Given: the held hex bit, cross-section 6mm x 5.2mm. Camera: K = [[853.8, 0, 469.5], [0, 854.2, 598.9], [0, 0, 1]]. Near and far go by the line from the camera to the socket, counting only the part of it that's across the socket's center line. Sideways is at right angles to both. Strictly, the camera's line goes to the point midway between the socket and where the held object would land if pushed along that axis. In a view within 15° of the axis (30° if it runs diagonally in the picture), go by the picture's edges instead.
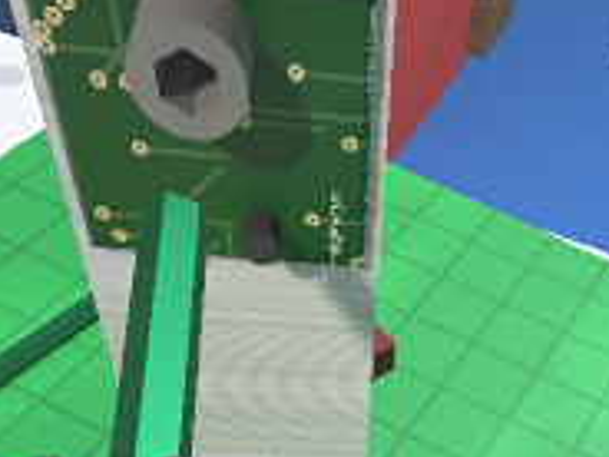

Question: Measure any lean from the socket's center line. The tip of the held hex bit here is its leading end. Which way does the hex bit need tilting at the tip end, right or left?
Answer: Right

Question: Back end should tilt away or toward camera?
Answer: toward

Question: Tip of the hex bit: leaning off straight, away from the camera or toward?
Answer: Toward

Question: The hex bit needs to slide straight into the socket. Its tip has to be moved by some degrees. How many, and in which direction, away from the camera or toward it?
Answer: 2 degrees, away from the camera.

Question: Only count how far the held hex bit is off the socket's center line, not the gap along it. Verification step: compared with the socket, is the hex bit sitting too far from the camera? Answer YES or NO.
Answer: YES

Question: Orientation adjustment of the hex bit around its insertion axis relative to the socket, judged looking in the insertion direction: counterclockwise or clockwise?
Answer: clockwise

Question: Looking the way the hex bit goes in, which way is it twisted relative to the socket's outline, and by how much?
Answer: Counterclockwise, 9°
